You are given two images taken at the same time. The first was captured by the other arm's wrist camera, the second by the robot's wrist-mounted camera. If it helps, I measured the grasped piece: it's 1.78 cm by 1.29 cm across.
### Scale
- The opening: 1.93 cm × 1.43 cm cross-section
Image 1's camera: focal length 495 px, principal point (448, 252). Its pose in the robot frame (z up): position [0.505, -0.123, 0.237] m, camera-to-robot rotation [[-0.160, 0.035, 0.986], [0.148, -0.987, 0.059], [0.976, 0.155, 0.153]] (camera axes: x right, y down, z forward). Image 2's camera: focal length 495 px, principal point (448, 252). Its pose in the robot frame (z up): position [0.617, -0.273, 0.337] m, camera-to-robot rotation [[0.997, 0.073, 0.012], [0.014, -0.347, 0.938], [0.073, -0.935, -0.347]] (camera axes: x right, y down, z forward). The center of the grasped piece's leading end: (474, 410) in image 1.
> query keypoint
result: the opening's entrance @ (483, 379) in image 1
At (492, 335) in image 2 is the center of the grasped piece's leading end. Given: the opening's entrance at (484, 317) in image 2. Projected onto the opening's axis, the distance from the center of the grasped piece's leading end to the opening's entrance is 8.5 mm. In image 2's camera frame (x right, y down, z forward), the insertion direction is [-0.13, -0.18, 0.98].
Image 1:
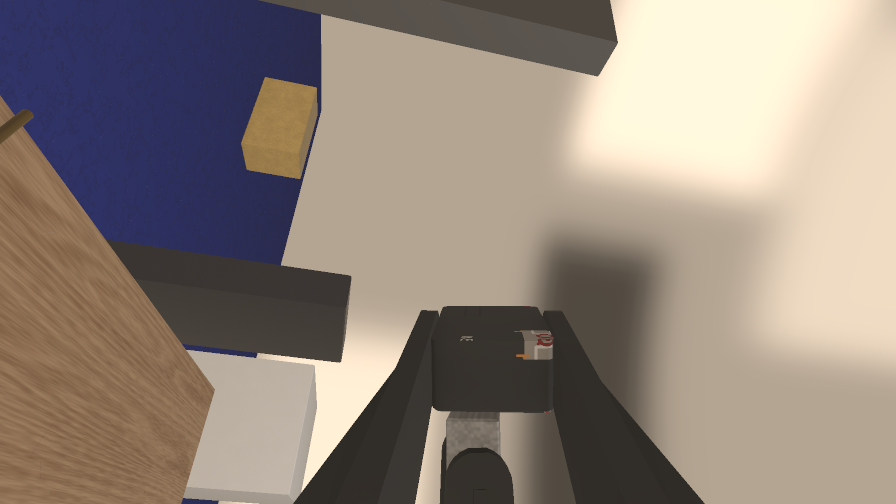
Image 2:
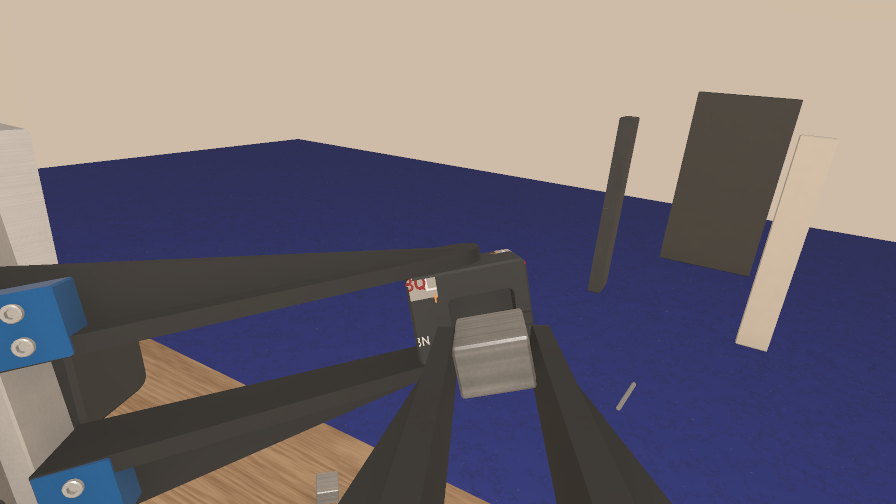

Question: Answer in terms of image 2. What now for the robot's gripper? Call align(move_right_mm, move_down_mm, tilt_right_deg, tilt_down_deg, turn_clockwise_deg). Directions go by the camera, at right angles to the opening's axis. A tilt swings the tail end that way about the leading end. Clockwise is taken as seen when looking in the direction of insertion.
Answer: align(-0.6, -2.4, 11, -1, 2)
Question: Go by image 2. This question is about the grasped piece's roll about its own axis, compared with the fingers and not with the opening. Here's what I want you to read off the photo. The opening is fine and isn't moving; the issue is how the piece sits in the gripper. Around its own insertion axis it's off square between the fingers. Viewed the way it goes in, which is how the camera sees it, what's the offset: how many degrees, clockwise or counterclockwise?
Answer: 9 degrees counterclockwise
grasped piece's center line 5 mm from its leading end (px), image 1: (474, 430)
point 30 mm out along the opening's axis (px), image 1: (484, 490)
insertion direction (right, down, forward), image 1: [-0.01, -0.99, -0.10]
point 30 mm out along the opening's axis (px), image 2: (511, 357)
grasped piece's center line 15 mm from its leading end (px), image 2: (493, 357)
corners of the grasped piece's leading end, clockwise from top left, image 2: (458, 320), (519, 309), (526, 350), (466, 359)
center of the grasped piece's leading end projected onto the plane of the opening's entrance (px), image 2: (486, 325)
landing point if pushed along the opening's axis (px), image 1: (474, 379)
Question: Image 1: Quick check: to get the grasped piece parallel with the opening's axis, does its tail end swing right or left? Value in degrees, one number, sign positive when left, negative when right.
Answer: 1
